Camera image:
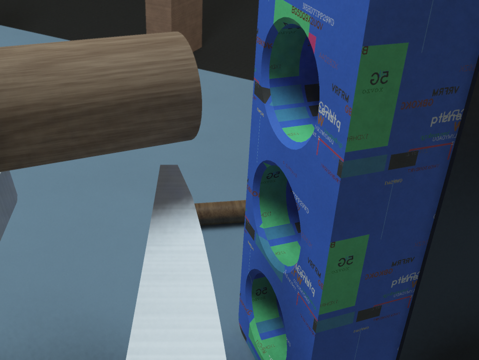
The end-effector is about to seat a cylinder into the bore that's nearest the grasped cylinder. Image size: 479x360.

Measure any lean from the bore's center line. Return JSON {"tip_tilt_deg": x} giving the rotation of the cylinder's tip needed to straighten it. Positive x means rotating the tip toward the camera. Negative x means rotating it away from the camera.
{"tip_tilt_deg": 3}
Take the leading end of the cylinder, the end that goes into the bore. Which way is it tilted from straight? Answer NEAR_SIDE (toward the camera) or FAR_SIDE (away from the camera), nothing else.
FAR_SIDE
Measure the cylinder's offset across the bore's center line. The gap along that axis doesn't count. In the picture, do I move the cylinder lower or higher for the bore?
Move it lower in the picture.
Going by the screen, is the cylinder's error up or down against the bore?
The error is up on the screen.
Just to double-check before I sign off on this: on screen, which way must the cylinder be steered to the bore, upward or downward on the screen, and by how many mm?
Downward, 2.6 mm
